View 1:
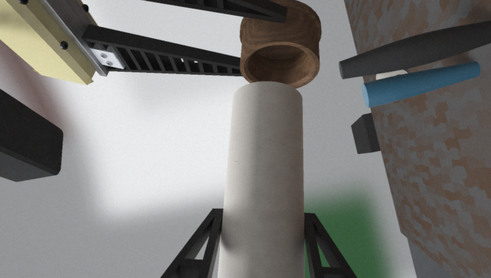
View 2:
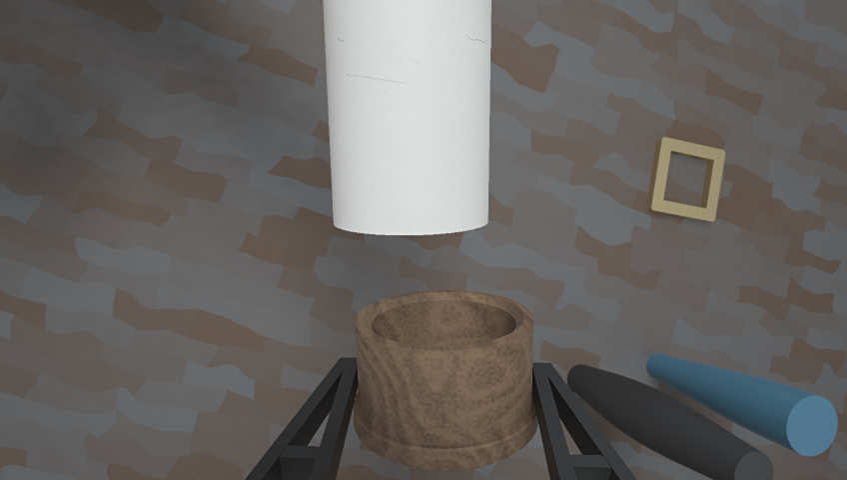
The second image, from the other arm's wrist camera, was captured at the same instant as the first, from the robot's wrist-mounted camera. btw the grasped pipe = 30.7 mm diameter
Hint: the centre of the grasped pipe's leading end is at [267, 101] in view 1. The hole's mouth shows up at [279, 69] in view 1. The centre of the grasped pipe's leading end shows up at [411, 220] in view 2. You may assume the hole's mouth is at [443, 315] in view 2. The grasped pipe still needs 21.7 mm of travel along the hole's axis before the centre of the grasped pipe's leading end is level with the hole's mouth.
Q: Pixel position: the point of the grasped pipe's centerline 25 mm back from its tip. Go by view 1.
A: [265, 154]
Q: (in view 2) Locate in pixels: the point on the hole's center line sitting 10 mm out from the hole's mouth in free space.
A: [442, 270]
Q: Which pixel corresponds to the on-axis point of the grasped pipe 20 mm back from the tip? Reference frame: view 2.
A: [409, 117]
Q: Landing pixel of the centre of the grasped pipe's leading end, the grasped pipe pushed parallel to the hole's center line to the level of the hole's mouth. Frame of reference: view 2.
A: [414, 324]
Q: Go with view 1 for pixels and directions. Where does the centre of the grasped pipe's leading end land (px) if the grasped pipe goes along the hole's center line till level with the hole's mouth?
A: [268, 61]
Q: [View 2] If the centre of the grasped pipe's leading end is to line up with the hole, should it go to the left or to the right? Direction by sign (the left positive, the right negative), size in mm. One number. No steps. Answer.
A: -6.2
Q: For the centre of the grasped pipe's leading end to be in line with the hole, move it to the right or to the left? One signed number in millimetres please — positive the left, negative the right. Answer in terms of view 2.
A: -6.2
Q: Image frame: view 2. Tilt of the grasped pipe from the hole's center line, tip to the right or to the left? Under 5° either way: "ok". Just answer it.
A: ok
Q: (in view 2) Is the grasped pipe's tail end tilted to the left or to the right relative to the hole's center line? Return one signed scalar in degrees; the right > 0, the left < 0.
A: 1
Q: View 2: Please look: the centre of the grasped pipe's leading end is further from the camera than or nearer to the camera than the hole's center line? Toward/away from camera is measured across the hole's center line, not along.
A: nearer
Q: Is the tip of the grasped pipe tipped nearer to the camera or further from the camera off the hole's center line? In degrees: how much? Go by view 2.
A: 0°
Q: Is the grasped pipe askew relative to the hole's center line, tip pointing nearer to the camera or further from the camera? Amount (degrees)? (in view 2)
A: 0°
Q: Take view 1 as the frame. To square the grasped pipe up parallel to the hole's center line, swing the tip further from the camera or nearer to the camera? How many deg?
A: 1° further
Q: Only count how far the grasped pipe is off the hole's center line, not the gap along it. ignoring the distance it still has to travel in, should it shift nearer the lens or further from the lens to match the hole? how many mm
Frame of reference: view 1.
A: further from the lens, 6.2 mm
